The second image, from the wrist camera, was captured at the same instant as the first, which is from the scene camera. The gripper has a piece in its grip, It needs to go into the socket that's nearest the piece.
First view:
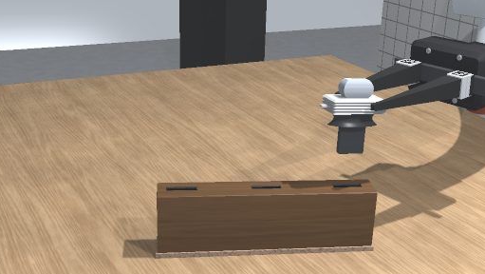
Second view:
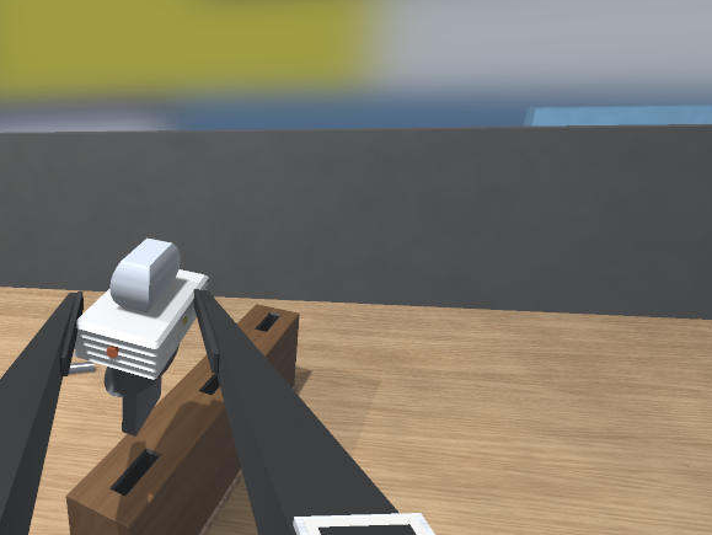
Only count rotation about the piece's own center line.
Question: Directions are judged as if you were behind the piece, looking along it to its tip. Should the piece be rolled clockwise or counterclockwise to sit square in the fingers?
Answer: Counterclockwise
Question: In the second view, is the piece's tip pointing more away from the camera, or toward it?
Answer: Away
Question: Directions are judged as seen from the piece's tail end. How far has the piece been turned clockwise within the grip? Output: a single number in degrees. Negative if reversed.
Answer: +24
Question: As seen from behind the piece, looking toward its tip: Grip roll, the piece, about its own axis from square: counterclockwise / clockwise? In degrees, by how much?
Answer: Clockwise, 24°
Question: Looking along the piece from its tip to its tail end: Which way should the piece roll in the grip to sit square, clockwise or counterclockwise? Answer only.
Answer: Clockwise
